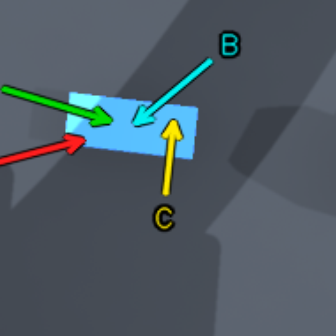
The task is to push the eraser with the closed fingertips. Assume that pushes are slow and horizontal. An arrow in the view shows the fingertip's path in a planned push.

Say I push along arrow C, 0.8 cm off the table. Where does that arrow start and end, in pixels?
From (165, 192) to (173, 122)

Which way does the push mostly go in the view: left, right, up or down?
up

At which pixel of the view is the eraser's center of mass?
(130, 126)

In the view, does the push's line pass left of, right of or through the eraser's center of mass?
Right of it

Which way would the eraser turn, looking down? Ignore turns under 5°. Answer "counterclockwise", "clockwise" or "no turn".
counterclockwise
